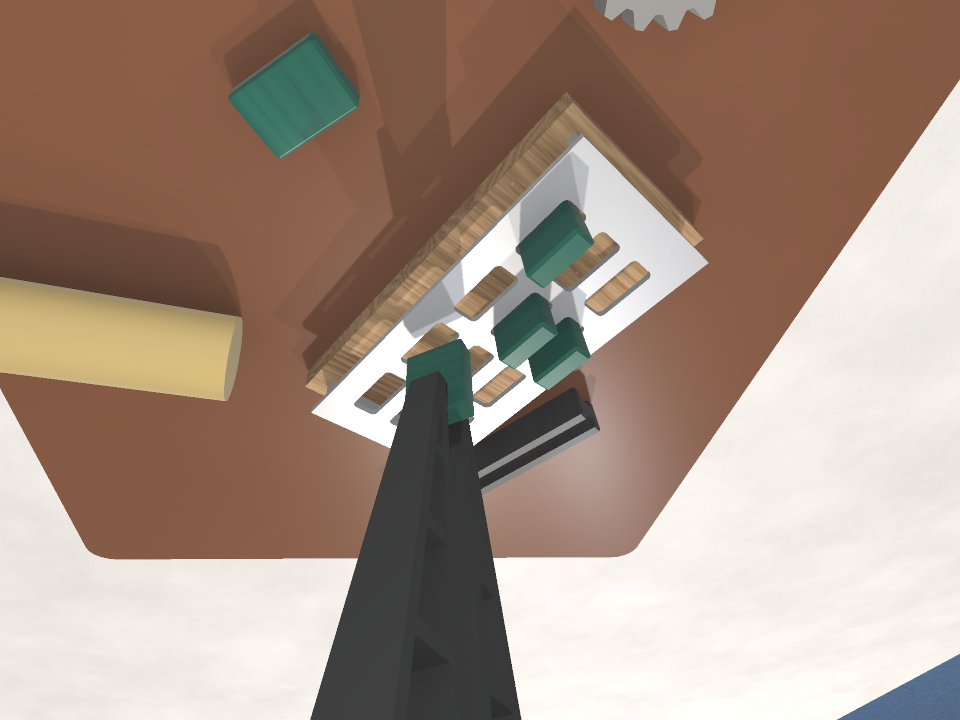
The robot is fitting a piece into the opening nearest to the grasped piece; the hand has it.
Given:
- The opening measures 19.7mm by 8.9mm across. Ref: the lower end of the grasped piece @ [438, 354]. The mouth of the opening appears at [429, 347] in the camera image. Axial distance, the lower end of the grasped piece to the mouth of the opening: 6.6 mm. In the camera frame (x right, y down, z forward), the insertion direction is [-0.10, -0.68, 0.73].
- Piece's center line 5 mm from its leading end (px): [438, 366]
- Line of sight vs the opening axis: 41 deg
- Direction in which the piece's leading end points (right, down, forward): [-0.06, -0.68, 0.73]
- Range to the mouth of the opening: 17.5 cm
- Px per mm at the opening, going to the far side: 2.4
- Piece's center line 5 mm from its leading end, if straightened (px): [439, 365]
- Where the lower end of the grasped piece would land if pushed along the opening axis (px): [437, 339]

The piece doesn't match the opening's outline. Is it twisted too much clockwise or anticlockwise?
clockwise

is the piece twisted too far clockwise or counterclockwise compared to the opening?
clockwise

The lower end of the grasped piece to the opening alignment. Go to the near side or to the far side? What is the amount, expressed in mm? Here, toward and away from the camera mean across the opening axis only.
3 mm to the far side

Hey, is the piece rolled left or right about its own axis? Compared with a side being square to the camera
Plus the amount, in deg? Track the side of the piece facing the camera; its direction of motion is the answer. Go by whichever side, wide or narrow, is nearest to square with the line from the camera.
27 deg left

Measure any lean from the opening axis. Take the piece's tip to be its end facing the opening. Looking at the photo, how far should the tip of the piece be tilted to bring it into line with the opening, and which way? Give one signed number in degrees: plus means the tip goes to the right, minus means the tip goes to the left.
-2°

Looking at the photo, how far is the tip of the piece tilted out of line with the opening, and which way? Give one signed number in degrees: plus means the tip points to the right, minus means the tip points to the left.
2°
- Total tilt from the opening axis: 2 deg
